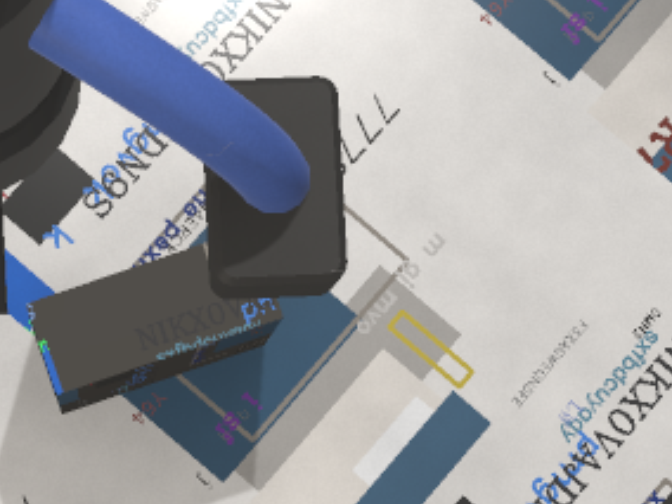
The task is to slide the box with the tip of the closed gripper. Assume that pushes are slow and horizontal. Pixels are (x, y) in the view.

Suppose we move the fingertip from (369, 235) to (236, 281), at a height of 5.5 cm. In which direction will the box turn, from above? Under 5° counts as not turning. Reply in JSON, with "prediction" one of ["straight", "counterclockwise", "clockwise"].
{"prediction": "straight"}
